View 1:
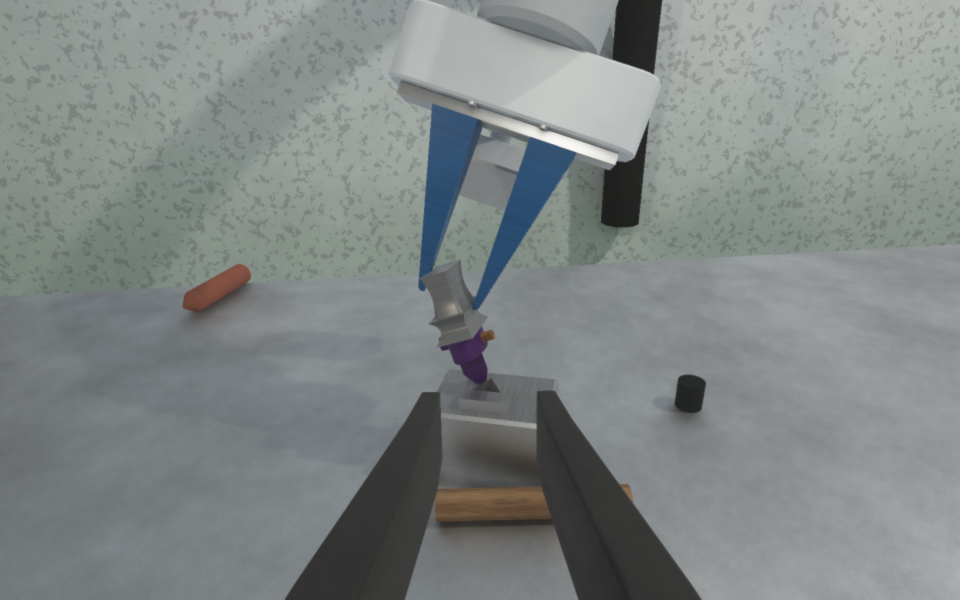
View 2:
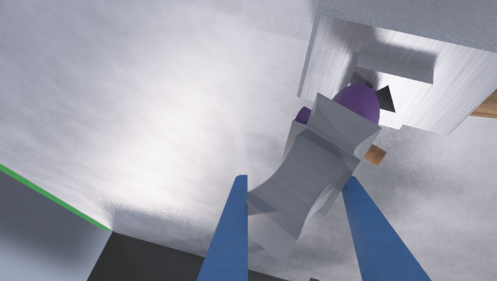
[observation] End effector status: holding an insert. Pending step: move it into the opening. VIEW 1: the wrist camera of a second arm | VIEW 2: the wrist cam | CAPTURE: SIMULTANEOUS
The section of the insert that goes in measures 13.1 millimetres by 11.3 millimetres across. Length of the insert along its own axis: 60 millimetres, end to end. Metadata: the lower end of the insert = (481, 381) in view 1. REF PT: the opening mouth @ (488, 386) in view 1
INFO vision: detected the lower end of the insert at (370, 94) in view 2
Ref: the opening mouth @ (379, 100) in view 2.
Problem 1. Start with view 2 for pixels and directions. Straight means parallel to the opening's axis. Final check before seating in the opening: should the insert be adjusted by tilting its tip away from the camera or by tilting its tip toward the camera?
It should be adjusted by tilting its tip 11° toward the camera.
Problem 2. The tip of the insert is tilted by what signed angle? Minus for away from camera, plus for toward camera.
-11°
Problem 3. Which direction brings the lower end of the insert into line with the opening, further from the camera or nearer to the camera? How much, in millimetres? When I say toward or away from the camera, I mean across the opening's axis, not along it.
further, 4.0 mm
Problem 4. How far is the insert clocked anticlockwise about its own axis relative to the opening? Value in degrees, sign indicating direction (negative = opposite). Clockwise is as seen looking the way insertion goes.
0
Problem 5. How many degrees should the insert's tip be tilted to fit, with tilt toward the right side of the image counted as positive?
-18°
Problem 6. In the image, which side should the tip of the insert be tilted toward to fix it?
Left
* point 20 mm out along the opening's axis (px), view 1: (487, 351)
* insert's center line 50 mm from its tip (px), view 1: (448, 288)
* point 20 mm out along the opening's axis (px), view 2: (372, 148)
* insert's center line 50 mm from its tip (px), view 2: (290, 200)
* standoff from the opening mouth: 1.0 mm
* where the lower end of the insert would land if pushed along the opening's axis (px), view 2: (371, 92)
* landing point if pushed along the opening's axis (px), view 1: (481, 382)
